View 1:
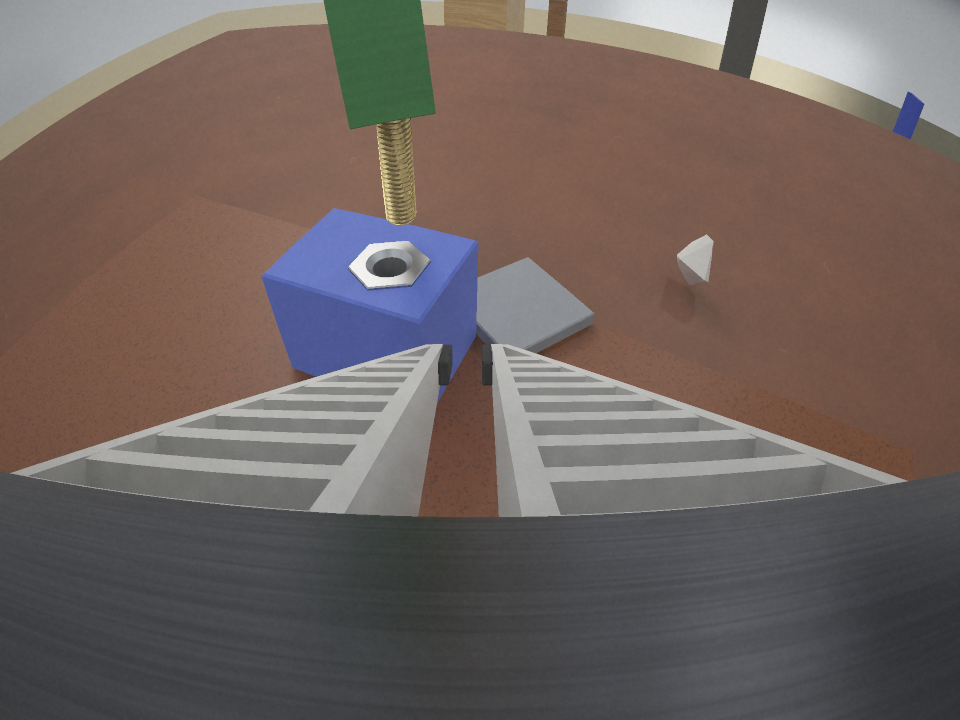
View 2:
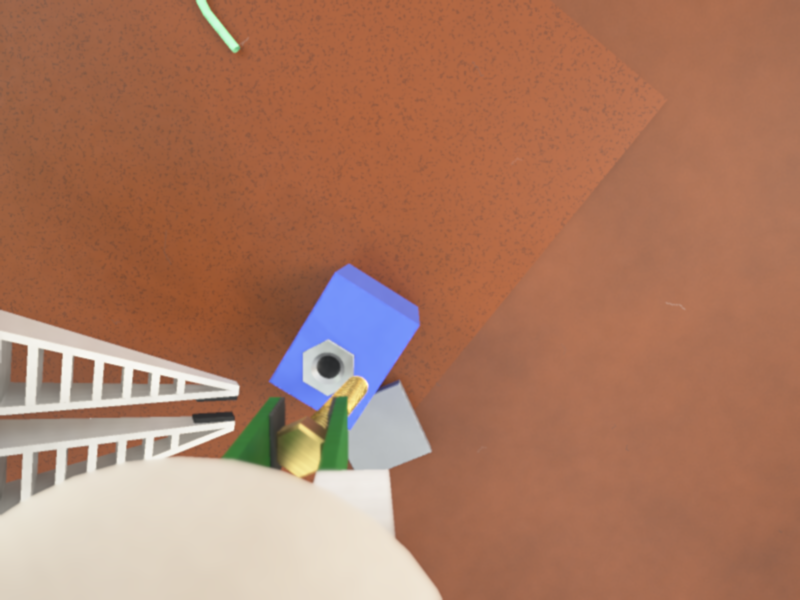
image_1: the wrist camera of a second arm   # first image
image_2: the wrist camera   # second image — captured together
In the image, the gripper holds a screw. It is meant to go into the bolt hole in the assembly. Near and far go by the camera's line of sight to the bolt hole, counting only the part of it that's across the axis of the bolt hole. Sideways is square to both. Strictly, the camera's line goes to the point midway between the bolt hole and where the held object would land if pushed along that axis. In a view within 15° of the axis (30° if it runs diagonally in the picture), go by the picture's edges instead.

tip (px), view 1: [401, 216]
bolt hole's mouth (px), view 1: [389, 262]
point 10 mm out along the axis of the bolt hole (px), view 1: [386, 236]
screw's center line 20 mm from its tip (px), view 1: [397, 167]
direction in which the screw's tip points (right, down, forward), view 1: [-0.04, 0.52, 0.85]
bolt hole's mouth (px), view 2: [327, 368]
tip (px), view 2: [357, 386]
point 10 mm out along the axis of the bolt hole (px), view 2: [323, 375]
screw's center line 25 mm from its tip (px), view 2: [337, 408]
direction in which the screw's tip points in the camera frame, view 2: [0.21, -0.17, 0.96]
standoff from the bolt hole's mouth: 7.8 mm
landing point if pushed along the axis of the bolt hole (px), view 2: [359, 380]
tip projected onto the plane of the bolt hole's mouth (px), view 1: [403, 235]
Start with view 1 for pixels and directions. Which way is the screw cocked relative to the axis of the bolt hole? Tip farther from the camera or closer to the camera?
farther
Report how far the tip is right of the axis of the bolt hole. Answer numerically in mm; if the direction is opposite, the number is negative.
5.3
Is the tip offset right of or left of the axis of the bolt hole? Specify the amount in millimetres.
5.3 mm right
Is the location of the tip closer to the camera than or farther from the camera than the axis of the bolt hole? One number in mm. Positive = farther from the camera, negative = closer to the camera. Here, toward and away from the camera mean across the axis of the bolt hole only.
13.9
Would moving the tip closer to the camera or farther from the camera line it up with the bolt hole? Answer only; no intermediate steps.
closer
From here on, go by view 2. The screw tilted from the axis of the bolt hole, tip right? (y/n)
yes
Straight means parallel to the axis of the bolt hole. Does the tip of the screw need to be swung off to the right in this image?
No.
